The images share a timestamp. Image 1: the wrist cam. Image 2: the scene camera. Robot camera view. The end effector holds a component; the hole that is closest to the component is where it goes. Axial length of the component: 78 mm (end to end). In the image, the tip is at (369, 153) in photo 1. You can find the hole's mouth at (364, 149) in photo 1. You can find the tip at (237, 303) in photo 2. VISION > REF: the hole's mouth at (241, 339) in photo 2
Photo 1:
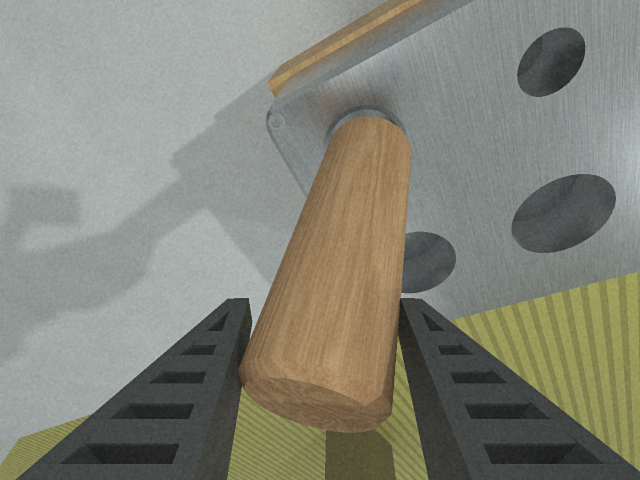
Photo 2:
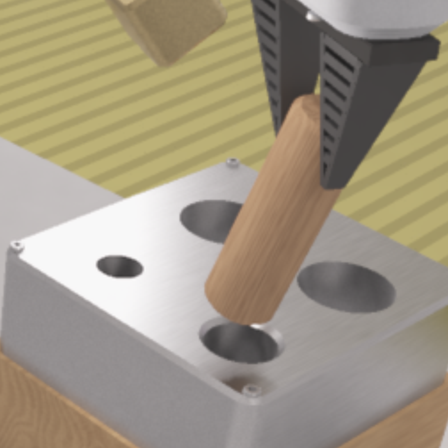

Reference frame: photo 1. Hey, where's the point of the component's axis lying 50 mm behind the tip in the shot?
(340, 274)
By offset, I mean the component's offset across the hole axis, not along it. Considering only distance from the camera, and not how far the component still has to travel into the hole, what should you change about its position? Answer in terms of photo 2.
Move it farther from the camera
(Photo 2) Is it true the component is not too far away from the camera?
Yes
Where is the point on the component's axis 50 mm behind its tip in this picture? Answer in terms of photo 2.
(296, 187)
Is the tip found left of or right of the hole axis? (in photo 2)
left
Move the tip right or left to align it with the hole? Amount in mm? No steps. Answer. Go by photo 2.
right, 4 mm
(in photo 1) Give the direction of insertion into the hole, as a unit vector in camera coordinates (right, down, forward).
[0.05, -0.62, 0.79]
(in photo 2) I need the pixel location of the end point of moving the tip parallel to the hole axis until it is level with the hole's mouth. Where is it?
(230, 340)
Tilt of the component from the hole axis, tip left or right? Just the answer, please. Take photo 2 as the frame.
left
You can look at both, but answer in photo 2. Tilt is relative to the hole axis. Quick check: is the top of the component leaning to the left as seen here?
No.
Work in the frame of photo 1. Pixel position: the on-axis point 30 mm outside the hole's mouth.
(371, 187)
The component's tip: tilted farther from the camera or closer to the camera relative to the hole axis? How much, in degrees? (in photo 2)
farther, 5°
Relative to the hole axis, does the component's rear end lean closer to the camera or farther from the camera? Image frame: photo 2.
closer
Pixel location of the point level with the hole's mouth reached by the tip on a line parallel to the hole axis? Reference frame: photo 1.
(365, 137)
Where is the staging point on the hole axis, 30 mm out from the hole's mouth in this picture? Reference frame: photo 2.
(256, 265)
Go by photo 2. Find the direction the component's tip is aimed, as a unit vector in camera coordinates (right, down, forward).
[-0.27, 0.68, 0.68]
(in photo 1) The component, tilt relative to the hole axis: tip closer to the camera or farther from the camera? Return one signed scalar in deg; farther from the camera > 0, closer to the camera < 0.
-6
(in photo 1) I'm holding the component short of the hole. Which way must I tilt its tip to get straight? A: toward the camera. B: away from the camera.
B
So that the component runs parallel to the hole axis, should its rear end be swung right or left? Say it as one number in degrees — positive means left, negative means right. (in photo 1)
-13
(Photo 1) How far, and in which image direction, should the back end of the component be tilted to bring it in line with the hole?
13° to the right
